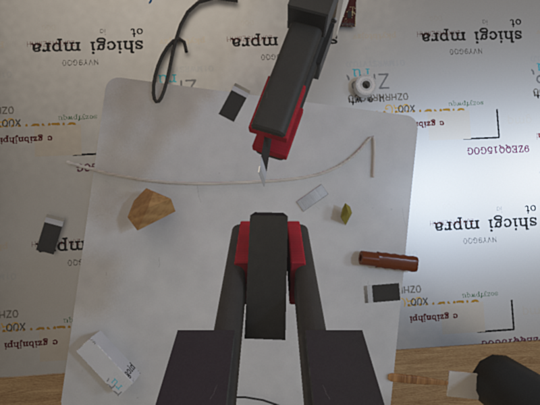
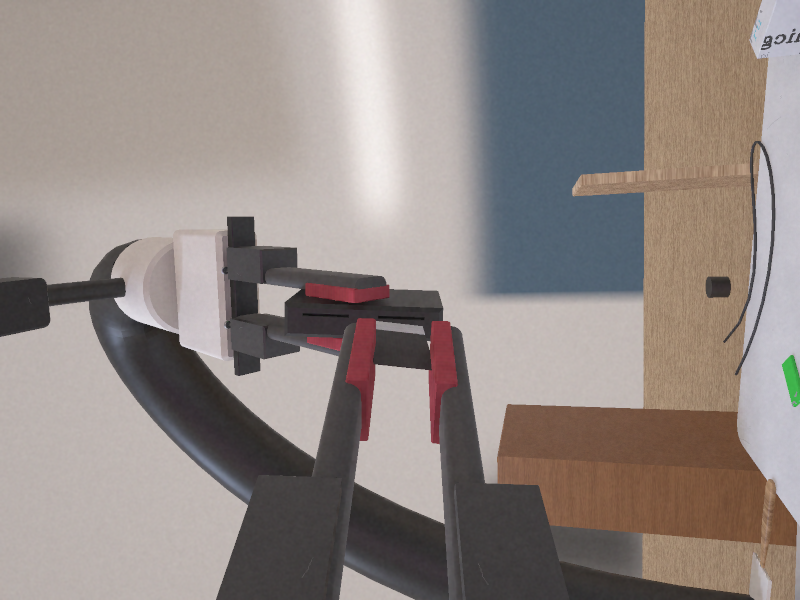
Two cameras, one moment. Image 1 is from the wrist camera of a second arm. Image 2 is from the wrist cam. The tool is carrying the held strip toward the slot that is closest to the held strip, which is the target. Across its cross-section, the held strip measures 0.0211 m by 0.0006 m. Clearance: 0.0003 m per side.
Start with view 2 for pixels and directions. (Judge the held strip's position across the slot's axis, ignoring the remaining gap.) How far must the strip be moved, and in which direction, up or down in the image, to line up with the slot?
4.6 mm down
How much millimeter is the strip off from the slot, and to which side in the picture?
1.0 mm to the left
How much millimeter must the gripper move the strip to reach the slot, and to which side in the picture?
1.0 mm to the right
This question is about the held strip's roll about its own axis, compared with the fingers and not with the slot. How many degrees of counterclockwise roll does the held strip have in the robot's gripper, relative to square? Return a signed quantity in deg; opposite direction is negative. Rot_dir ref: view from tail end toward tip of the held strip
-6
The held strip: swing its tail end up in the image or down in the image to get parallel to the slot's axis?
up
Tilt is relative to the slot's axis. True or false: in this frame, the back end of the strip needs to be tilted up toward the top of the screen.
True
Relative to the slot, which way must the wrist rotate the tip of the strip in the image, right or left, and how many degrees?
Right, 5 degrees
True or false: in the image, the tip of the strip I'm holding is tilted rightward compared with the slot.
False
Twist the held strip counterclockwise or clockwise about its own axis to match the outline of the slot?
counterclockwise
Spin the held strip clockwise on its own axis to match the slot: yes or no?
no
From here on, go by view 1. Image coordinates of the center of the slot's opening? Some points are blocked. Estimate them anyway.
(267, 234)
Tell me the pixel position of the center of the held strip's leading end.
(261, 179)
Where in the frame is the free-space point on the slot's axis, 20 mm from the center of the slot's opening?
(268, 201)
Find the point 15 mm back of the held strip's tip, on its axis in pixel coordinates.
(265, 157)
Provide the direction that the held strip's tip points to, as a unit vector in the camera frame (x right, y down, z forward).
[-0.14, 0.93, -0.34]
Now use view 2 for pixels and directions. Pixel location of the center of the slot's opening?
(401, 318)
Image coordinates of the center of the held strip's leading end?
(397, 324)
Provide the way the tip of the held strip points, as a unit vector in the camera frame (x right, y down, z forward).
[-0.06, -0.28, 0.96]
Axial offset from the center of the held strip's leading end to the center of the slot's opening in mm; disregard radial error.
33.1 mm
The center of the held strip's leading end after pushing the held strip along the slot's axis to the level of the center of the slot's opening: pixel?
(399, 308)
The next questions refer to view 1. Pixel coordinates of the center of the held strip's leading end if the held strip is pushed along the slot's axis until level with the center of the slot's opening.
(259, 233)
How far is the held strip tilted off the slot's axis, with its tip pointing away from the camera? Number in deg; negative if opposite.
-5
